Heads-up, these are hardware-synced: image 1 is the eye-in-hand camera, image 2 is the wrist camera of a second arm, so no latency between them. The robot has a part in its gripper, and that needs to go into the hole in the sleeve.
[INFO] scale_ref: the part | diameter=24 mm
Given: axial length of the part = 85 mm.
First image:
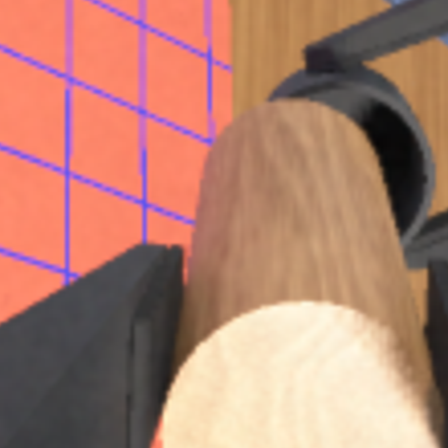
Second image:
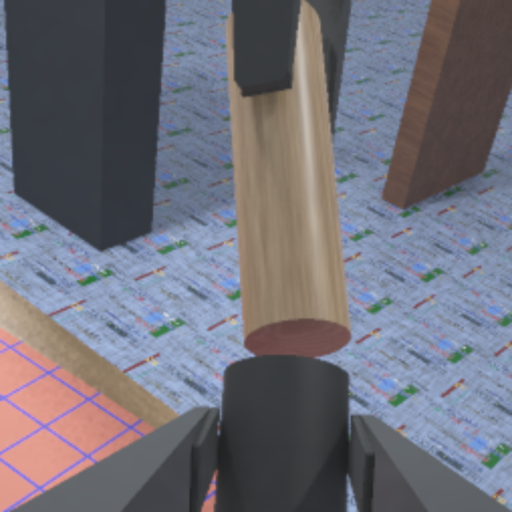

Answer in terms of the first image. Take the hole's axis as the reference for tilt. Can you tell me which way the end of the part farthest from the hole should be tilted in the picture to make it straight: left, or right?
Left
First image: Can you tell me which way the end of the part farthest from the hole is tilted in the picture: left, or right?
Right
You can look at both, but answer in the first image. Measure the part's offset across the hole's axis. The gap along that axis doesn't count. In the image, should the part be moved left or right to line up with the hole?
Right
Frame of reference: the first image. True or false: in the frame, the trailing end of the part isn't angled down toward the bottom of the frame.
False
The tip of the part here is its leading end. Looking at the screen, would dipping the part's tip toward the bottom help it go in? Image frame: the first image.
Yes
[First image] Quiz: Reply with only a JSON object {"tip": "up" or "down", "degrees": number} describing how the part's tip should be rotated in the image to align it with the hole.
{"tip": "down", "degrees": 6.3}
